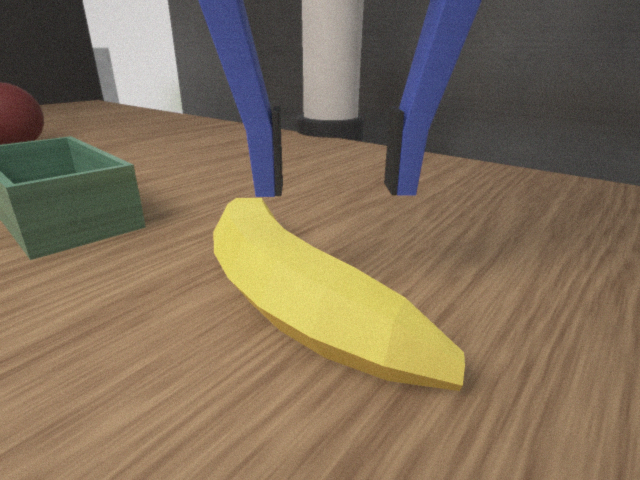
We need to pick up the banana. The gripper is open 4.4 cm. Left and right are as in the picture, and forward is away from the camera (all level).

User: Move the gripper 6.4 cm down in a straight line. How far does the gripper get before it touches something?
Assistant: About 1.6 cm
